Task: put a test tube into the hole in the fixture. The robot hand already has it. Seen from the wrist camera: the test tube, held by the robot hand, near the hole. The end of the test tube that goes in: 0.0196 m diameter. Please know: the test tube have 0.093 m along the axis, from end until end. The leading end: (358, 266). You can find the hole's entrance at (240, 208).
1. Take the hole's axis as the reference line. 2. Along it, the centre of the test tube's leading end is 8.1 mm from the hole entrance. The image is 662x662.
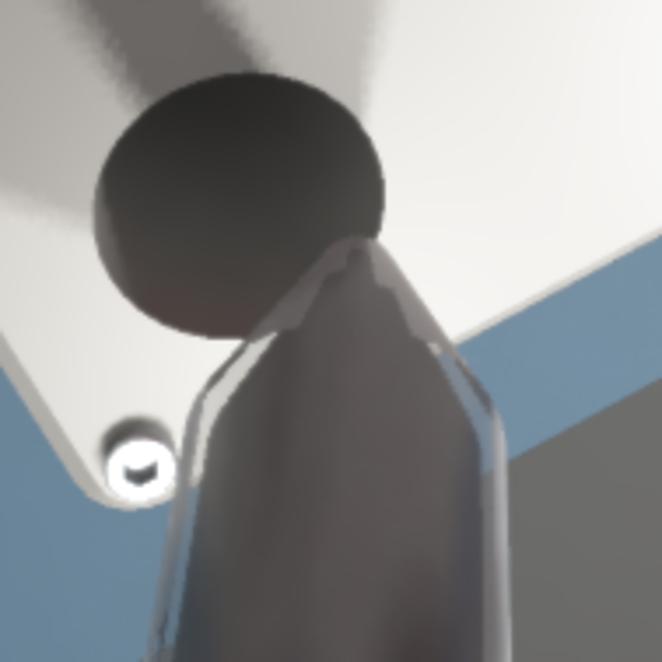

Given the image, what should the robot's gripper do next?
Swing the test tube's back end 12 degrees to the right and 6 degrees nearer to the camera, pivoting on its leading end. Move the test tube 7.1 mm to the left and 2.0 mm nearer to the camera. Then slide it straight in.
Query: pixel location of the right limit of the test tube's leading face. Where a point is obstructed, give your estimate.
(393, 262)
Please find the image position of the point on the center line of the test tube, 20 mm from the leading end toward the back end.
(342, 483)
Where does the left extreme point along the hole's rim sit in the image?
(95, 243)
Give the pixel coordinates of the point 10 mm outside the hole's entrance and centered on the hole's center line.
(252, 282)
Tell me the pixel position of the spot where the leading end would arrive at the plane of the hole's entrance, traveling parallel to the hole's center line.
(343, 207)
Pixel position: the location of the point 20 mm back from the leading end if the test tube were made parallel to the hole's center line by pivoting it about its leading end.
(403, 442)
